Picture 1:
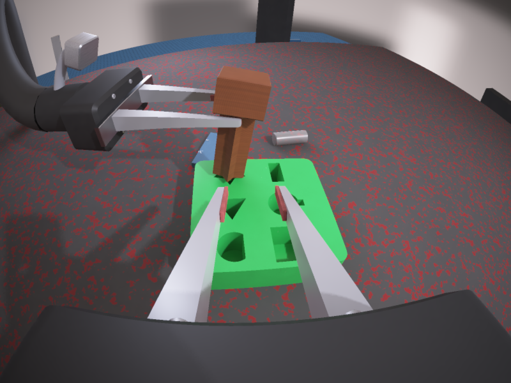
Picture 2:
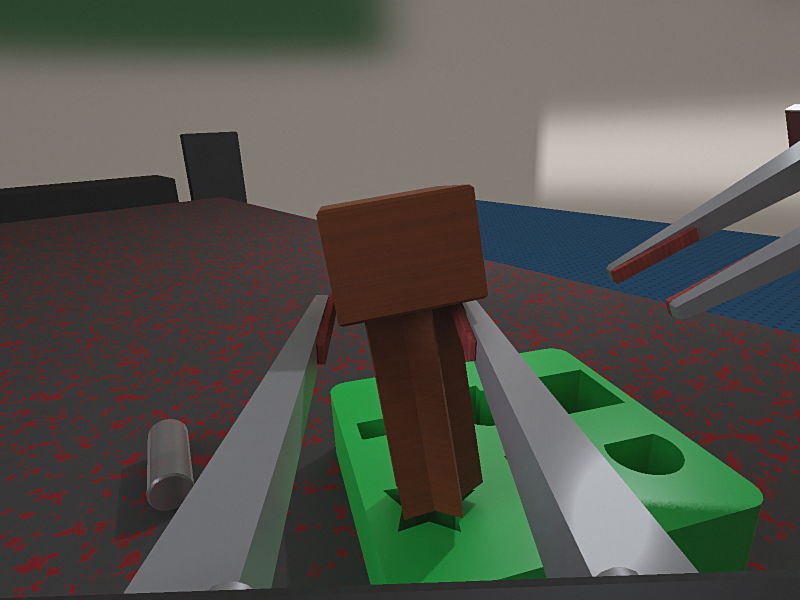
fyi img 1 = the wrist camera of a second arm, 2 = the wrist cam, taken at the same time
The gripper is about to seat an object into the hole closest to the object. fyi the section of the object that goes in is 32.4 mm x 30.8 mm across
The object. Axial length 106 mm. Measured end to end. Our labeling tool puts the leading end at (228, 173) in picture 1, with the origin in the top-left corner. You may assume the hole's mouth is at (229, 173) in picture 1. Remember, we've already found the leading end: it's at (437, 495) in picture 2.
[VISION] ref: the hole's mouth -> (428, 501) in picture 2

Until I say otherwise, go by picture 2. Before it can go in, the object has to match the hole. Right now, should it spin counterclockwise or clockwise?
counterclockwise

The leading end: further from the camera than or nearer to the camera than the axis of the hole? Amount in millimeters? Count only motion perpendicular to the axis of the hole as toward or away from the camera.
0 mm

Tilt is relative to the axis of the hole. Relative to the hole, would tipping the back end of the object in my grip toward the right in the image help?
Yes

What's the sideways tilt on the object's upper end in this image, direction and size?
Left, 8°

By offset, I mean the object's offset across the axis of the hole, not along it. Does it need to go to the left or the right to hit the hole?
left

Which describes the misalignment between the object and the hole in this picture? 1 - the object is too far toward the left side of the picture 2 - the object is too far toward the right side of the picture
2

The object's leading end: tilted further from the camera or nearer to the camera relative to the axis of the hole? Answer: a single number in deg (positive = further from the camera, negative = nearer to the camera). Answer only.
-6

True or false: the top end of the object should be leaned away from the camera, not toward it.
False
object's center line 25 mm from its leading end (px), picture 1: (231, 153)
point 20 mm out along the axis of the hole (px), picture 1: (229, 158)
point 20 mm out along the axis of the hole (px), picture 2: (427, 454)
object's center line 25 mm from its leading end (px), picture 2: (426, 432)
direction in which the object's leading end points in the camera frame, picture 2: [0.17, 0.96, 0.23]
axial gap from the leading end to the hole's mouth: 3 mm
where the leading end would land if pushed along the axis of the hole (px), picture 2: (437, 501)
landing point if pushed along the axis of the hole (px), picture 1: (228, 175)

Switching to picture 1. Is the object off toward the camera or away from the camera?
toward the camera

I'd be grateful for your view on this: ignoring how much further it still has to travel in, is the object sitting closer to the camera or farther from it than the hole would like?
closer
